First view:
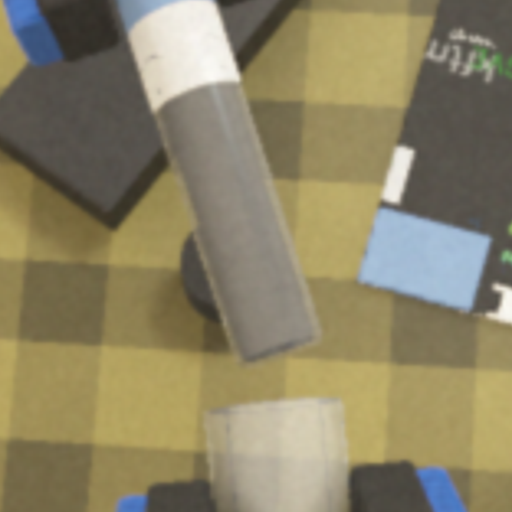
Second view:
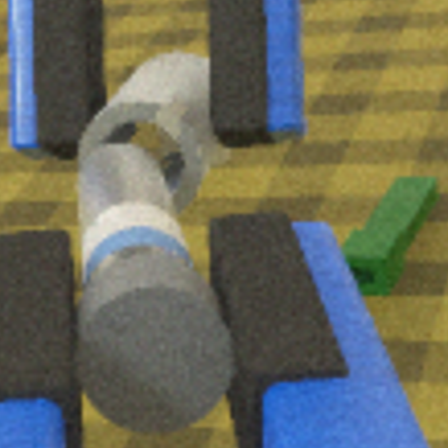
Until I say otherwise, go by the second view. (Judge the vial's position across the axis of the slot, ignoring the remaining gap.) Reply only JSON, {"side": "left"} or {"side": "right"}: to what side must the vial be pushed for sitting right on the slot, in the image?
{"side": "right"}
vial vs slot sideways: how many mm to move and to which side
1.8 mm, right
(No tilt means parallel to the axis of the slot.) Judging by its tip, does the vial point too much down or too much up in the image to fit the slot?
down
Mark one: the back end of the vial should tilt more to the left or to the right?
left
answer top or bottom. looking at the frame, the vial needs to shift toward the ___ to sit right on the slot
top
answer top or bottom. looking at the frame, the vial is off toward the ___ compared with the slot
bottom
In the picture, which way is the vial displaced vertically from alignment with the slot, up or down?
Down
